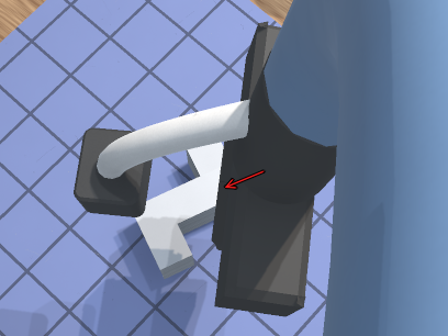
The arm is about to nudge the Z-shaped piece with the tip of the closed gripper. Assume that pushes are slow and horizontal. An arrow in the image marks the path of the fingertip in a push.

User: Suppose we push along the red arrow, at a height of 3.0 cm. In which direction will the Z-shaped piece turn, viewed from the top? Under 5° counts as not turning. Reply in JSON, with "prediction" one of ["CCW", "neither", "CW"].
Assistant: {"prediction": "neither"}
